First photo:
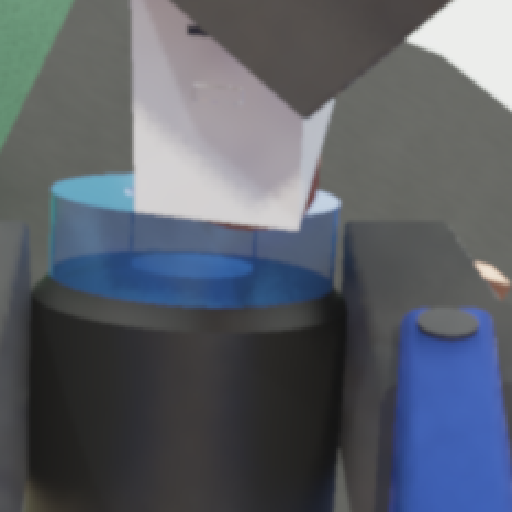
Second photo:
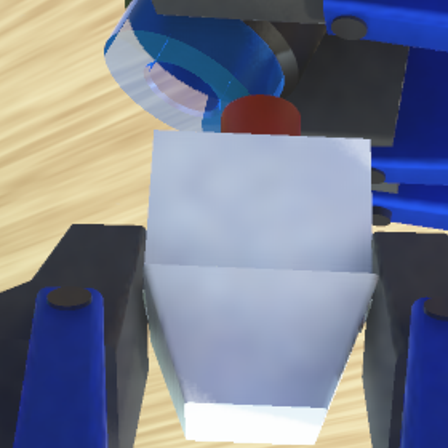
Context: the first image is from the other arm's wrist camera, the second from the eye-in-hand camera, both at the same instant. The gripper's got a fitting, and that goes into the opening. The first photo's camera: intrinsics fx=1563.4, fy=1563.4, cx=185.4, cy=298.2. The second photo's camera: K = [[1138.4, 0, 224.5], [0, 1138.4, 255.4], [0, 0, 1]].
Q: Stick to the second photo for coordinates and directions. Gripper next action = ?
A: Tilt the fitting's rear end 23 deg left and 8 deg farther from the camera, pivoting on its leading end. Shift the fitting 0.0113 m left and 0.0098 m farther from the camera. Then slide it straight in.
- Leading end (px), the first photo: (248, 194)
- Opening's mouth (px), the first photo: (195, 193)
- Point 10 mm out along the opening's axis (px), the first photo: (201, 80)
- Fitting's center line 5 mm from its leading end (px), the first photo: (250, 139)
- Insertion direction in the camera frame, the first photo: [-0.05, 0.98, 0.21]
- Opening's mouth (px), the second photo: (182, 90)
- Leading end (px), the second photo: (261, 115)
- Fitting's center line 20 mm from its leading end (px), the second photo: (257, 248)
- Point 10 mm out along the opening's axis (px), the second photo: (149, 145)
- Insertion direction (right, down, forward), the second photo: [0.44, -0.83, 0.35]
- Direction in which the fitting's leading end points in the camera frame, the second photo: [0.04, -0.91, 0.42]
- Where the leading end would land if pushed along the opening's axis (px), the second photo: (268, 102)
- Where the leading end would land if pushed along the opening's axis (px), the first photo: (247, 222)
